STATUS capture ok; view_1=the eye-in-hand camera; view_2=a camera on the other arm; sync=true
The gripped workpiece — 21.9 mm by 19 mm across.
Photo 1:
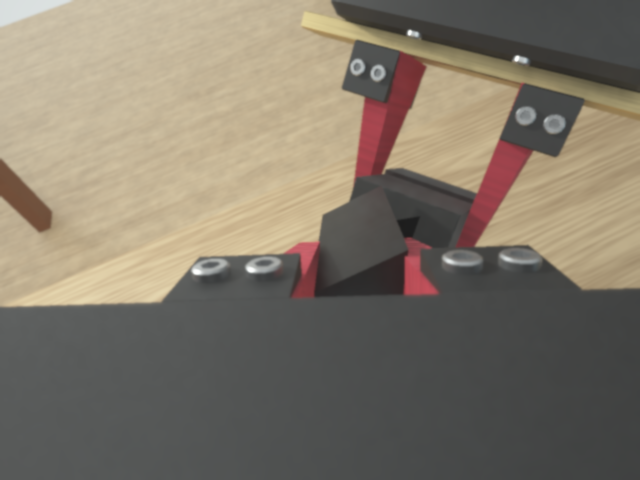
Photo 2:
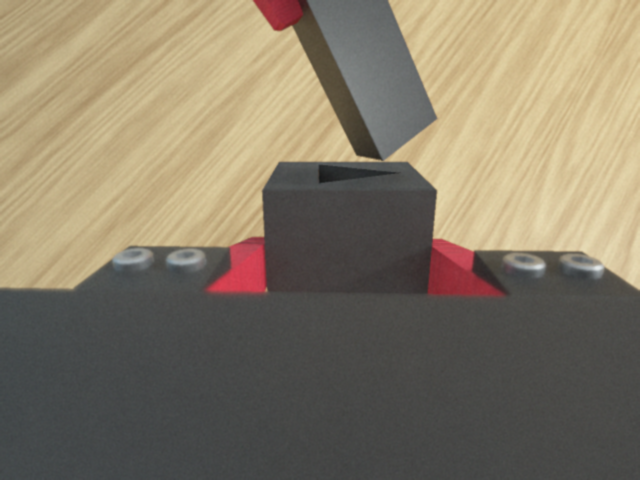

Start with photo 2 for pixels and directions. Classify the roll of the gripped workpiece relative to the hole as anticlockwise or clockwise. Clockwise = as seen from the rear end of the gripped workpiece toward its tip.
anticlockwise
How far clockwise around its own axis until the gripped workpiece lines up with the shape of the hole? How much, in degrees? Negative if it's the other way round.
+13
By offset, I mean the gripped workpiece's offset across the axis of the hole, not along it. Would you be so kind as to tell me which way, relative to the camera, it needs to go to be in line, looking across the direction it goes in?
Away from the camera
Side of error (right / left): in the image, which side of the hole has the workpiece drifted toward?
Right
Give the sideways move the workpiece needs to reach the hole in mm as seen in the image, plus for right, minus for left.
-11 mm
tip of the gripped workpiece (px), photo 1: (359, 216)
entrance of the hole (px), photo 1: (389, 241)
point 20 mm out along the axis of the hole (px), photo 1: (366, 253)
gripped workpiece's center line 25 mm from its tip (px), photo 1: (363, 241)
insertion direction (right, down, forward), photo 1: [0.49, -0.17, 0.86]
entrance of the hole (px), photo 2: (345, 172)
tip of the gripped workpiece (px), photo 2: (391, 145)
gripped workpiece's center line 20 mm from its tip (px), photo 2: (353, 63)
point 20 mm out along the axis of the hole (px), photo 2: (347, 90)
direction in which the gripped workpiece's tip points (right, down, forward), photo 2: [0.47, 0.83, 0.30]
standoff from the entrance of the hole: 8 mm
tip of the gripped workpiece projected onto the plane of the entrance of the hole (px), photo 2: (389, 178)
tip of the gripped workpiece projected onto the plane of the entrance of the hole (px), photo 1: (369, 213)
